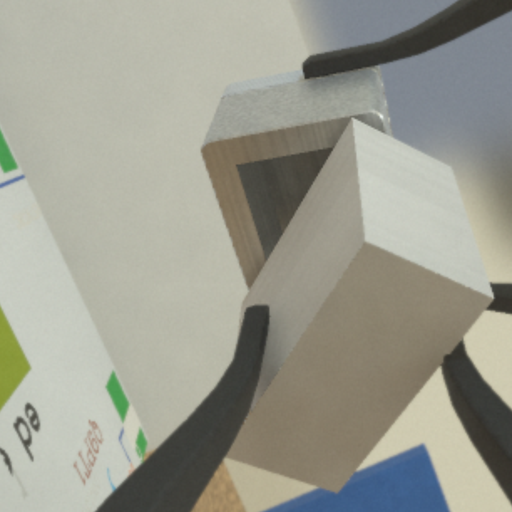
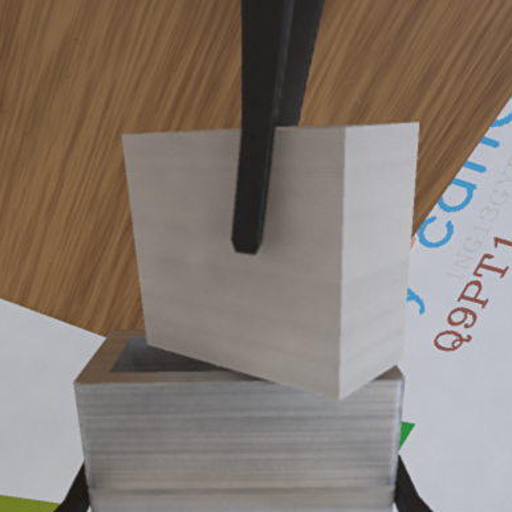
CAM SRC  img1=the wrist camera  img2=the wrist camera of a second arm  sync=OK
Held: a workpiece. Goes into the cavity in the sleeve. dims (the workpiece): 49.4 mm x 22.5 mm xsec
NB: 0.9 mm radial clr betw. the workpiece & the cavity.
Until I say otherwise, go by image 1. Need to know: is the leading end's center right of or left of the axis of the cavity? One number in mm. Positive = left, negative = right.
-3.3
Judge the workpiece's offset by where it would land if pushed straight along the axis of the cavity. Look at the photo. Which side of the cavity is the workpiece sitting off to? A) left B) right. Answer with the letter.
B
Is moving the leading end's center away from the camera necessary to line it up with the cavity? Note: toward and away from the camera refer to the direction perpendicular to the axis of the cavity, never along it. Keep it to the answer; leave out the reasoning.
yes
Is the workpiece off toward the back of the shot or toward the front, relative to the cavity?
Toward the front
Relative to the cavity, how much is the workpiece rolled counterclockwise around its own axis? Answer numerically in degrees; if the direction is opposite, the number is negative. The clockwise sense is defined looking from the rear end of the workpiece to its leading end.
-41
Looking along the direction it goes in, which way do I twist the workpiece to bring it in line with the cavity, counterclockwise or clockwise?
Twist it 41° counterclockwise.
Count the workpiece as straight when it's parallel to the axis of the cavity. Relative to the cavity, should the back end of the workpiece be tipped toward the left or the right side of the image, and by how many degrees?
Toward the left side, 3 degrees
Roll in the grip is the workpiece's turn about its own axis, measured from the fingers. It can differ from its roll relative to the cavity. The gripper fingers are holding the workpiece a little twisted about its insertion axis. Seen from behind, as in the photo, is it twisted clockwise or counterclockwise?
Clockwise
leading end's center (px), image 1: (341, 238)
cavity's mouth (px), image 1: (324, 260)
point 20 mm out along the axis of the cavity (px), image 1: (321, 319)
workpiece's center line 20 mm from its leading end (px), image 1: (345, 297)
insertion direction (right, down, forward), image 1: [-0.02, -0.52, 0.85]
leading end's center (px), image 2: (267, 352)
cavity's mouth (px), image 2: (240, 351)
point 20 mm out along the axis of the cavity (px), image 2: (238, 257)
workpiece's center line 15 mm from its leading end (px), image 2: (265, 280)
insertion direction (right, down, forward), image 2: [0.01, 0.92, 0.39]
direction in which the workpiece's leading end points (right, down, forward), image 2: [0.04, 0.90, 0.42]
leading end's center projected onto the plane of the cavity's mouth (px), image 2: (267, 358)
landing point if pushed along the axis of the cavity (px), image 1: (341, 234)
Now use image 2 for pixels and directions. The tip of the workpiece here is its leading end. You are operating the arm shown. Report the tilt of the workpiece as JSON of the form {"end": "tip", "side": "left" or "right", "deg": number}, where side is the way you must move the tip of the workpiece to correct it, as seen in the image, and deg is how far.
{"end": "tip", "side": "left", "deg": 2}
